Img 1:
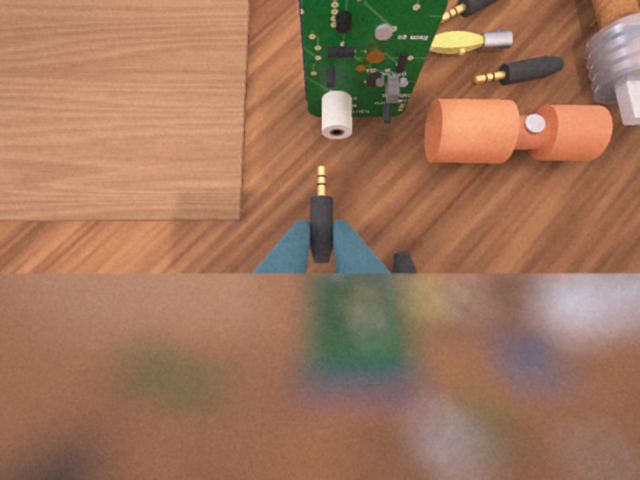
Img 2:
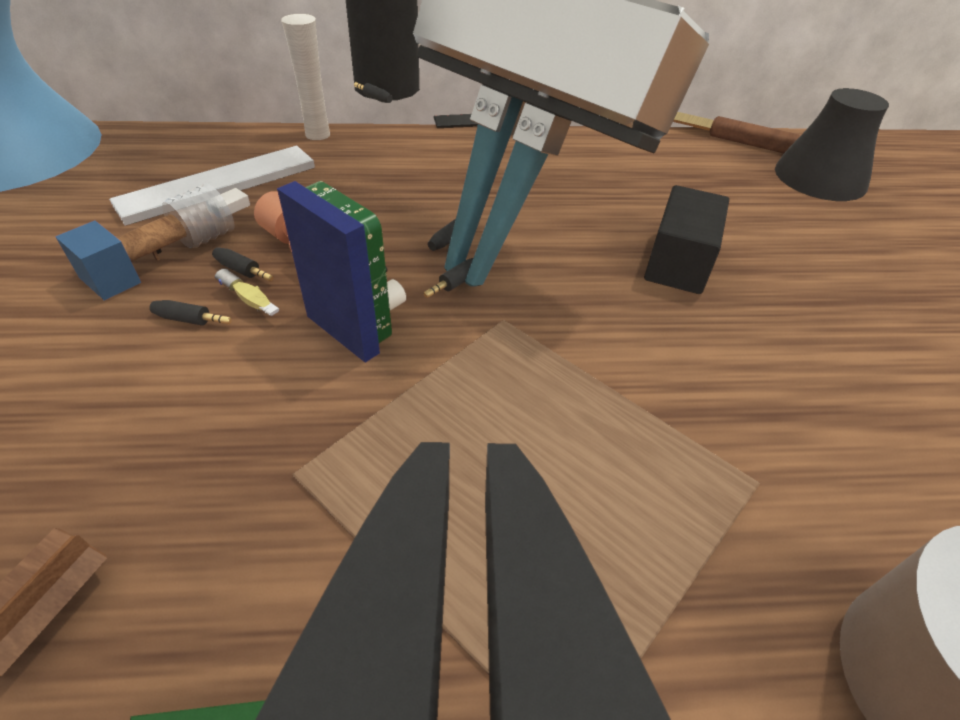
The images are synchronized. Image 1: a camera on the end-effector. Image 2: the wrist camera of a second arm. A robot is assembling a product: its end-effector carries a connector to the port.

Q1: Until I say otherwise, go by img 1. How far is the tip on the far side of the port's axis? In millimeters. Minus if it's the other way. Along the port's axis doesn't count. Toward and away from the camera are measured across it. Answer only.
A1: 6
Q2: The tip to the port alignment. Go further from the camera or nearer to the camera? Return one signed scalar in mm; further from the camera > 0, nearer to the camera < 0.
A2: -6
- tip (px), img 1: (321, 166)
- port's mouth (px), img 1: (336, 132)
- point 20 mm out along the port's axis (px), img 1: (337, 178)
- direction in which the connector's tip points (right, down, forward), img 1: [0.00, -0.98, 0.20]
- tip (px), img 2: (425, 295)
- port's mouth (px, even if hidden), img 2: (397, 291)
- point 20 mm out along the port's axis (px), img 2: (427, 273)
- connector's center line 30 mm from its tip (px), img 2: (466, 270)
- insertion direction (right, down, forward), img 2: [-0.68, 0.51, -0.52]
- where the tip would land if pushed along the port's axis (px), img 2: (406, 306)
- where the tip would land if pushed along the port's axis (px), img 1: (321, 139)
